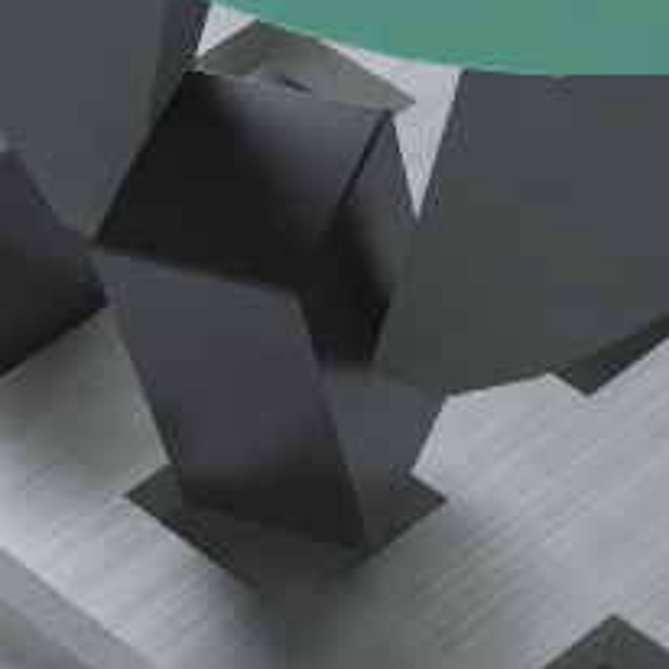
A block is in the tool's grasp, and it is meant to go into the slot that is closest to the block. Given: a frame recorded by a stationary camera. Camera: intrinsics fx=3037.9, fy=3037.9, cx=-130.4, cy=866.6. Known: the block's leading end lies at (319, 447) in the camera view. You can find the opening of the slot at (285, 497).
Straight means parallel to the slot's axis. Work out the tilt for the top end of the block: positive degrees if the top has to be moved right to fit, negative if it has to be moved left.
+12°

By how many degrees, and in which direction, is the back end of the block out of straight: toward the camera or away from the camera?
14°, toward the camera

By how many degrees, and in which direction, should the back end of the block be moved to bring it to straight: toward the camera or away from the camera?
14°, away from the camera

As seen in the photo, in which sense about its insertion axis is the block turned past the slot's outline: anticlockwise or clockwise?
anticlockwise

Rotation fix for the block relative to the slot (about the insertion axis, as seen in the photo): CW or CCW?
CW

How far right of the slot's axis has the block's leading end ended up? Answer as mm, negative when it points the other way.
2

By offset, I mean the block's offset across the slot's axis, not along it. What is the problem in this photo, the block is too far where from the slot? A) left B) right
B

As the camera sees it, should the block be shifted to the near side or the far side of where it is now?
the near side

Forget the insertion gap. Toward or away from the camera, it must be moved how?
Toward the camera

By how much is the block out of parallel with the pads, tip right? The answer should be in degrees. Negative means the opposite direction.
16

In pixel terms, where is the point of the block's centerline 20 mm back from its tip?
(276, 305)

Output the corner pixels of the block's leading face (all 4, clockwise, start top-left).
(267, 341), (453, 387), (373, 557), (186, 506)

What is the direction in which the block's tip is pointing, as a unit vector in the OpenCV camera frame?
[0.29, 0.42, 0.86]

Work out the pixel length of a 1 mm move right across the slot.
12.4

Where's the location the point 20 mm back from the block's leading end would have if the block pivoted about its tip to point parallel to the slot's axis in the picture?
(338, 257)

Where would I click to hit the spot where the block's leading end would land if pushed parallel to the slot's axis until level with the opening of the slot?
(316, 477)
